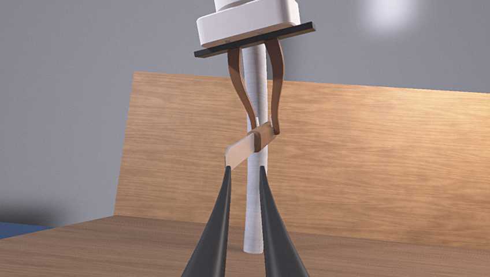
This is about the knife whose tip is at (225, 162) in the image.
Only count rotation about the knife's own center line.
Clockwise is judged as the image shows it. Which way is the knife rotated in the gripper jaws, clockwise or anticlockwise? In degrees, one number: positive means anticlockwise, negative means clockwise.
-9

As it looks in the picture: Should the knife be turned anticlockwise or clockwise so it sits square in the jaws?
Anticlockwise

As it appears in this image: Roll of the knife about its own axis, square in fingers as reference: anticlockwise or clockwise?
Clockwise

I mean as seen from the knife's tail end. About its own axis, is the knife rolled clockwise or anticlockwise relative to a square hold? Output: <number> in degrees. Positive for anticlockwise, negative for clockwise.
9
